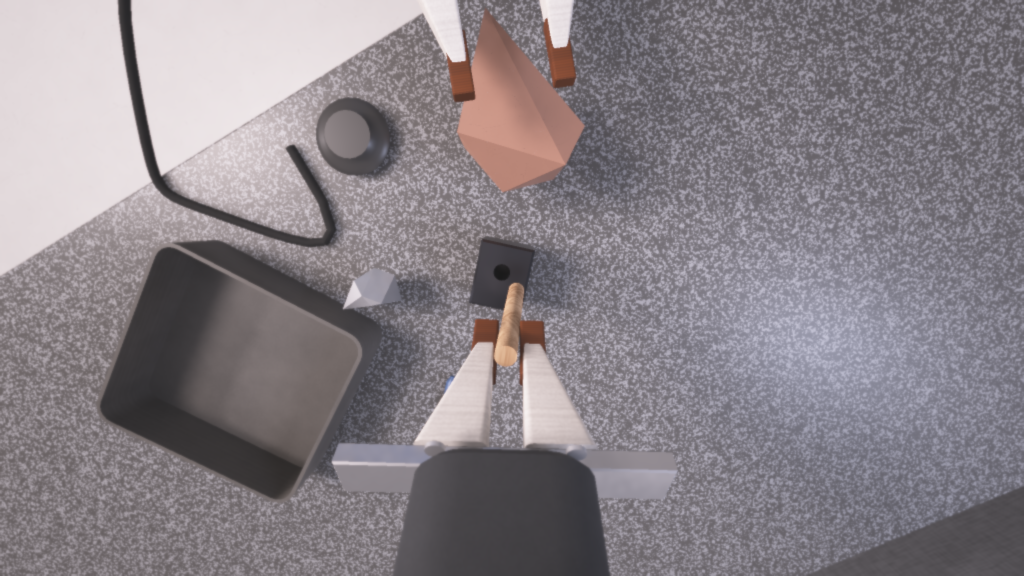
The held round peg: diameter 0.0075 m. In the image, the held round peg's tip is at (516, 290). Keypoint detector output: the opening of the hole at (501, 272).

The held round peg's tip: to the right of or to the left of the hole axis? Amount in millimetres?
9 mm right
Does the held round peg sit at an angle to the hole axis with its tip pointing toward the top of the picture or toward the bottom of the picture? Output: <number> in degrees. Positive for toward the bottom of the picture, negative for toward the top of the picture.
-7.6
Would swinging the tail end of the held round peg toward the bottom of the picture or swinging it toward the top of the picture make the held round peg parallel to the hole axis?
Up
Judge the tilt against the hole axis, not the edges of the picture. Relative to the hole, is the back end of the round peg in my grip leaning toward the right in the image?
No
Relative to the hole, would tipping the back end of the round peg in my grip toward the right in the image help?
Yes
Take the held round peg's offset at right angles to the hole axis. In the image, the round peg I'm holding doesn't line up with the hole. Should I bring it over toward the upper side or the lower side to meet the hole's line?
upper
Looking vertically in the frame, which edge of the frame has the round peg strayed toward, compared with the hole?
The bottom edge
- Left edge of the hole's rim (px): (493, 272)
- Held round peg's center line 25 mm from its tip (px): (513, 307)
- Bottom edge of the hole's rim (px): (501, 280)
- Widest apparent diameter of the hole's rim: 17 px
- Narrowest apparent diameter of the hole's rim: 16 px
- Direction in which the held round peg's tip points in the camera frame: [0.06, -0.31, 0.95]
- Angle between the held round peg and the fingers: 18.9°
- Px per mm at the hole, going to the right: 1.7
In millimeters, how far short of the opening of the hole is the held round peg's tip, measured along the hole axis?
Unclear when looking along the axis: roughly 25 to 50 mm. A look from the side would settle it.
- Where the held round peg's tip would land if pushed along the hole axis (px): (517, 277)
